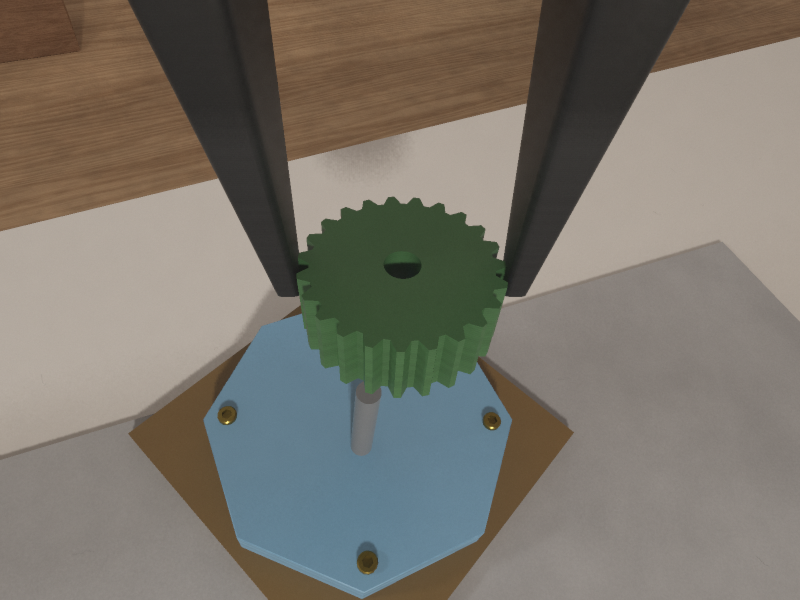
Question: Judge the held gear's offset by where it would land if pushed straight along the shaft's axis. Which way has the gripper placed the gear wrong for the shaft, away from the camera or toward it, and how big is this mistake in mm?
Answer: Away from the camera, 1.9 mm.

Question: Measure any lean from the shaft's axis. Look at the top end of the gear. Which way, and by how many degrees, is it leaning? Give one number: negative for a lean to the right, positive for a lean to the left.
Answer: +4°

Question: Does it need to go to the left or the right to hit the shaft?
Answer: left

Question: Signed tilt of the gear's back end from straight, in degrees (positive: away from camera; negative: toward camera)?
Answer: +3°

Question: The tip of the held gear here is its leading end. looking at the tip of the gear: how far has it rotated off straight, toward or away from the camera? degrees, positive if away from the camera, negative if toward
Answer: -3°
